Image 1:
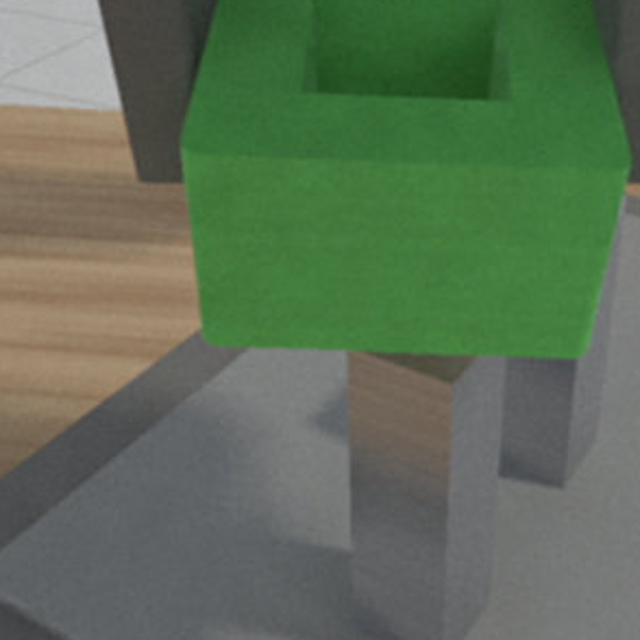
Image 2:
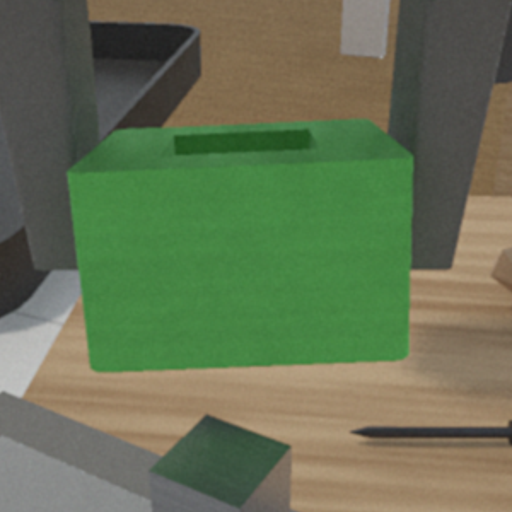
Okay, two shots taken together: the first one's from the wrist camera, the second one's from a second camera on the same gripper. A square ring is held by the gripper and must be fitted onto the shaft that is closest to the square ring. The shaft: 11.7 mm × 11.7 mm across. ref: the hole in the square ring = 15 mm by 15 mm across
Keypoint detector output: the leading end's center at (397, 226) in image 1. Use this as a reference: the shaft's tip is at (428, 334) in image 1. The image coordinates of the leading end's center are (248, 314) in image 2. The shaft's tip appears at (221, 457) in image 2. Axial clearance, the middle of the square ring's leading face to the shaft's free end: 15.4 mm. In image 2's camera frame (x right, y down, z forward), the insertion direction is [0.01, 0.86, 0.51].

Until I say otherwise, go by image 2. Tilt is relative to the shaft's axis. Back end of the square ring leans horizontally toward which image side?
Left

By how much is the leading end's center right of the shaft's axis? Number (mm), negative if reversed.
3

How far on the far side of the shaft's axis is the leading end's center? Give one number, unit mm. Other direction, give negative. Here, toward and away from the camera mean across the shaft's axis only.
6

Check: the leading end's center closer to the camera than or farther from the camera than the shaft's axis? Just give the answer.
farther

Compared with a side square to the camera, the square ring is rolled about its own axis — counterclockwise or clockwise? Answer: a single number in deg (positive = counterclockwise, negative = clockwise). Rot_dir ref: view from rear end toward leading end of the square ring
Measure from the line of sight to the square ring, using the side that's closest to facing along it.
-0.8

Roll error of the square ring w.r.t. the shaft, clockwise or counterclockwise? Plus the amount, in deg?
30.7° counterclockwise

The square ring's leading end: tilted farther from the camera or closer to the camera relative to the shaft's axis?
closer
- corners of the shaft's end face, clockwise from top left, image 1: (346, 346), (407, 290), (508, 323), (452, 385)
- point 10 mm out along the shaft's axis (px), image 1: (430, 247)
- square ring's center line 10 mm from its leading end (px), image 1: (402, 134)
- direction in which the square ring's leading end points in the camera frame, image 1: [-0.05, 0.75, 0.66]
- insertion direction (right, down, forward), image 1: [-0.01, 0.87, 0.49]
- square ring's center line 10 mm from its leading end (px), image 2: (244, 224)
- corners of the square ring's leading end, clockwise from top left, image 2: (130, 279), (367, 269), (411, 362), (87, 375)
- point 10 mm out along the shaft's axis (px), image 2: (219, 385)
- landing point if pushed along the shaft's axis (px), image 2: (249, 425)
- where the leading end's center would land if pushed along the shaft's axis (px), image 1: (396, 369)

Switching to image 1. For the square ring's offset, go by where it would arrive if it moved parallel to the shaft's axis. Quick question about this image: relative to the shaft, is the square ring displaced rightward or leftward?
It's displaced leftward.
